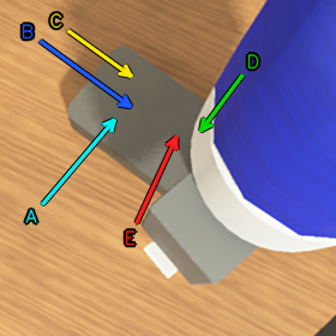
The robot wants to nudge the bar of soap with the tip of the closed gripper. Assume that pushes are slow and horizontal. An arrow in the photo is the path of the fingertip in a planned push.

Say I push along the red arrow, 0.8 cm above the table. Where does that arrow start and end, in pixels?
From (136, 222) to (175, 137)

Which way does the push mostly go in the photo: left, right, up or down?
up

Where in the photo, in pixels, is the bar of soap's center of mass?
(149, 124)

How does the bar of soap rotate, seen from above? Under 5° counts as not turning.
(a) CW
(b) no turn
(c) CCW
c
